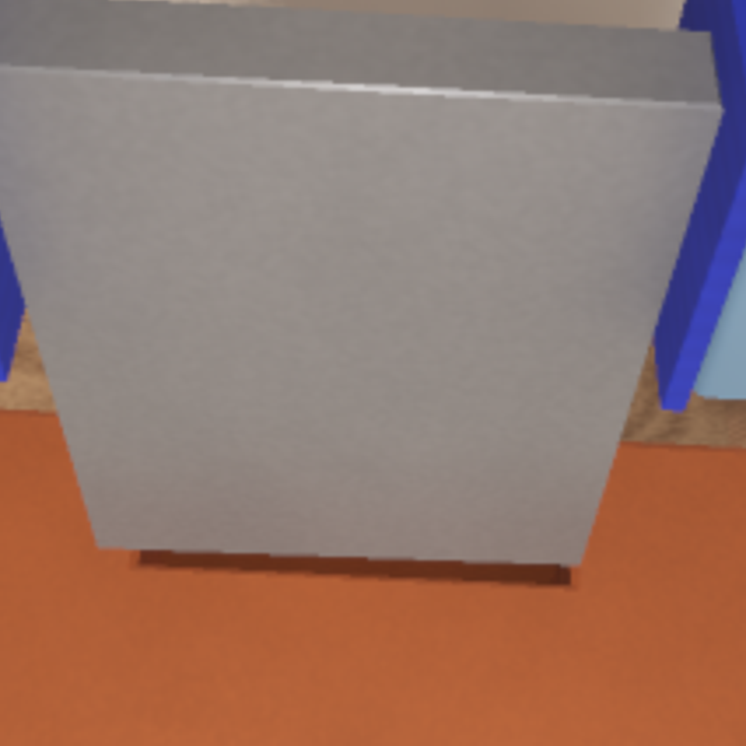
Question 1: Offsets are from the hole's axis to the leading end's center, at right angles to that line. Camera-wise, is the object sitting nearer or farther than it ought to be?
nearer
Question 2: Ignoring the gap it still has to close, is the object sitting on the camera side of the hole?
Yes
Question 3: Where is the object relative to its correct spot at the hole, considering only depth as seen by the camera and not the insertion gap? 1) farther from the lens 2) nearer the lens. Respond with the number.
2
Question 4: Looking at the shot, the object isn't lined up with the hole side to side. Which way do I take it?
Right
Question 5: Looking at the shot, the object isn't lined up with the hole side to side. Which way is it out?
Left
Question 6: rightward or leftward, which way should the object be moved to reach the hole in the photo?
rightward
